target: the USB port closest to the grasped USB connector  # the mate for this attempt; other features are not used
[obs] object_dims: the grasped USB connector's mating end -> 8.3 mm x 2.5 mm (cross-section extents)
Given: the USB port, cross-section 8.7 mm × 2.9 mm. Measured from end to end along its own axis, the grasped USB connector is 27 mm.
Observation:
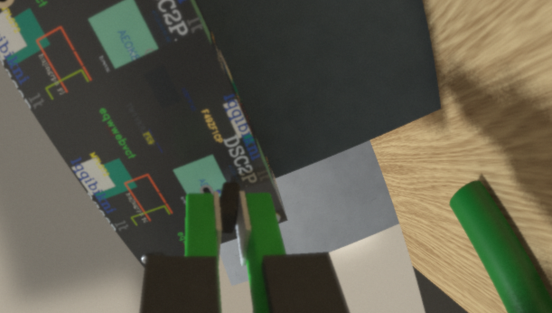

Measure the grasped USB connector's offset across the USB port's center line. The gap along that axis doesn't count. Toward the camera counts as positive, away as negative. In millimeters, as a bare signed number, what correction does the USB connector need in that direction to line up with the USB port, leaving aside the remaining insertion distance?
-4.3

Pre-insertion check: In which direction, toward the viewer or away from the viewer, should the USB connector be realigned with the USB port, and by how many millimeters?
Away from the viewer, 4.3 mm

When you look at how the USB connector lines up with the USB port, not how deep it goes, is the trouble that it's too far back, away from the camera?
No

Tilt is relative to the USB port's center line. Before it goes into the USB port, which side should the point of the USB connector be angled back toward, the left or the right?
It should be angled back toward the left.

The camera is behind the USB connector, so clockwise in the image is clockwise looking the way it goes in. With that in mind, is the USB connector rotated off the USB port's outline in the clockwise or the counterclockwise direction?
It's rotated off in the clockwise direction.

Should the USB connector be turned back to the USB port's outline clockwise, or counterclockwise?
counterclockwise

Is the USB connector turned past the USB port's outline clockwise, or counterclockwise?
clockwise

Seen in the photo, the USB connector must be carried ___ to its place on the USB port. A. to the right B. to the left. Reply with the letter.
B

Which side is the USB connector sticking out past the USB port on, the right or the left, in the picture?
right

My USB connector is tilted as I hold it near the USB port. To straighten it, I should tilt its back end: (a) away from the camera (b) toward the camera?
a

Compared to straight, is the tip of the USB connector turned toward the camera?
No
